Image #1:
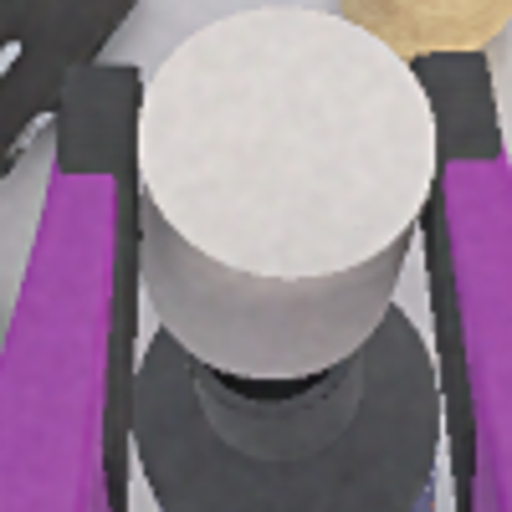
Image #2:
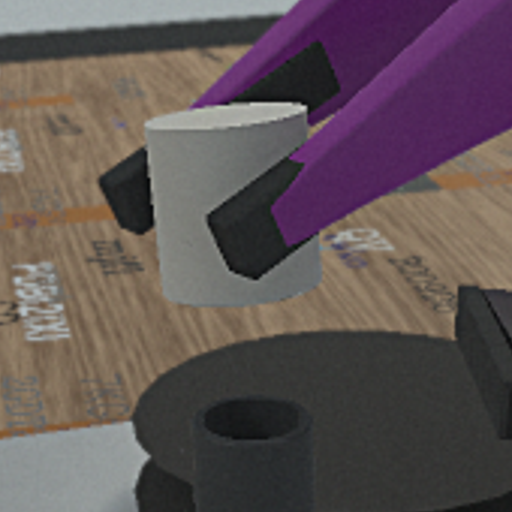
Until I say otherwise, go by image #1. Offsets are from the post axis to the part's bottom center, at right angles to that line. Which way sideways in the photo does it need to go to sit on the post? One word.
left
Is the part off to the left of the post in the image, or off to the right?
It's off to the right.
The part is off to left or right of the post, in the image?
Right
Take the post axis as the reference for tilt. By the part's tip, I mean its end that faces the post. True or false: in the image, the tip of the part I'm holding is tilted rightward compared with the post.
False
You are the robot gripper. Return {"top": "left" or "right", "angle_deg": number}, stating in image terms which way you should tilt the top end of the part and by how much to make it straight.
{"top": "left", "angle_deg": 7}
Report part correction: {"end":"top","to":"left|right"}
{"end":"top","to":"left"}
